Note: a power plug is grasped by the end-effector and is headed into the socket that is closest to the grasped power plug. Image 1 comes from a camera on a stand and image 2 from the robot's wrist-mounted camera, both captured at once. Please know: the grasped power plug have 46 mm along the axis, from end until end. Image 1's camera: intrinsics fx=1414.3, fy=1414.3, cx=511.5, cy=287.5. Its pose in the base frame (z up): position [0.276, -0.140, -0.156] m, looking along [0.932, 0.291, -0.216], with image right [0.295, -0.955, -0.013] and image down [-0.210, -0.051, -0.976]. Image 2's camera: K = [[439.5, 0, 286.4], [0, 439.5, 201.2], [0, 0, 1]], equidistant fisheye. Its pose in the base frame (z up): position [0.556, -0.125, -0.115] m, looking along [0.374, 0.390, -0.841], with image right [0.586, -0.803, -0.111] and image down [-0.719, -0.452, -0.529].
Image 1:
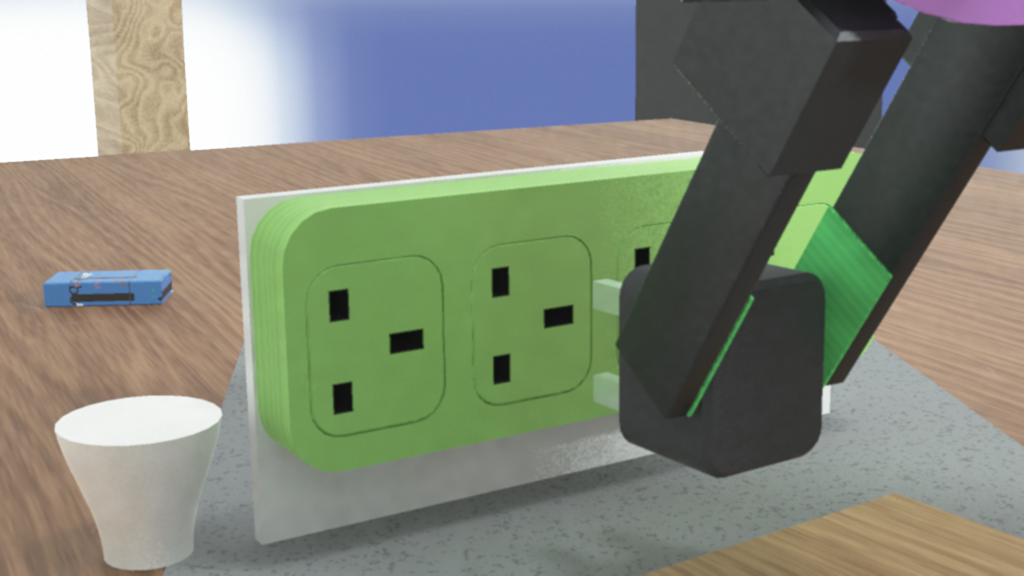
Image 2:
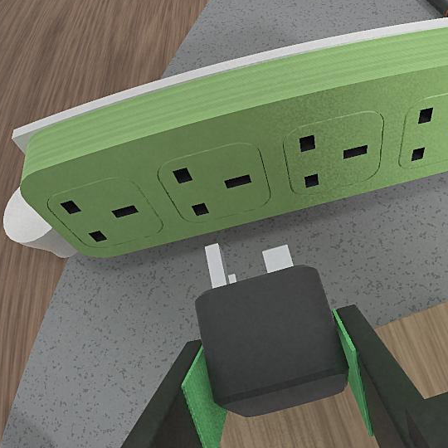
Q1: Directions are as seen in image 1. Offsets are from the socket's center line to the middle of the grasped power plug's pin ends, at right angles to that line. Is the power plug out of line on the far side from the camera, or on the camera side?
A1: On the far side from the camera, 5.8 mm.
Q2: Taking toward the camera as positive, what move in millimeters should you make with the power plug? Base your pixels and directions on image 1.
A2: 5.8 mm
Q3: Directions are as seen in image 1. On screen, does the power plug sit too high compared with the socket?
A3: Yes
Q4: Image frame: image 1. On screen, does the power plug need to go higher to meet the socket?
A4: No
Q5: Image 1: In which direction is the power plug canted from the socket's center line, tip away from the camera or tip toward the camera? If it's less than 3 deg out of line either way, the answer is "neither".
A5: neither
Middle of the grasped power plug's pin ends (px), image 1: [631, 333]
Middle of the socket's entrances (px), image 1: [533, 320]
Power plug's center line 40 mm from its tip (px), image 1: [750, 370]
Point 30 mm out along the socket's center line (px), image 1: [604, 345]
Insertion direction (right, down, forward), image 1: [-0.53, -0.18, 0.83]
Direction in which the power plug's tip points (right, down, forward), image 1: [-0.56, -0.16, 0.82]
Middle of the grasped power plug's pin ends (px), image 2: [252, 256]
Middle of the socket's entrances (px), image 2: [217, 186]
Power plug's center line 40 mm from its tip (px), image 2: [284, 379]
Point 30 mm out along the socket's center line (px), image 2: [230, 262]
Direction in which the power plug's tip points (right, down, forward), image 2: [-0.25, -0.80, 0.55]
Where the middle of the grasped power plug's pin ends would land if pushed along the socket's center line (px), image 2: [236, 178]
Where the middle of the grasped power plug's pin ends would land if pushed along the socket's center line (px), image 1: [557, 308]
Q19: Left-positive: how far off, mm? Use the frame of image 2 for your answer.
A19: -6.9 mm
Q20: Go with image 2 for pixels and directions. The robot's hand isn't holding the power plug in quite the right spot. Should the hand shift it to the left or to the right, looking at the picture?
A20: It should shift it to the left.
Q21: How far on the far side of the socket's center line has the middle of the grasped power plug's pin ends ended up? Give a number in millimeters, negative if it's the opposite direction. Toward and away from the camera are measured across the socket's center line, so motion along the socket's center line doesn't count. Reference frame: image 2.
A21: -2.8
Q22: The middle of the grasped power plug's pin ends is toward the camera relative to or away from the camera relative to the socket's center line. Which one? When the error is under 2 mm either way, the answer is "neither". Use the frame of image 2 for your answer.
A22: Toward
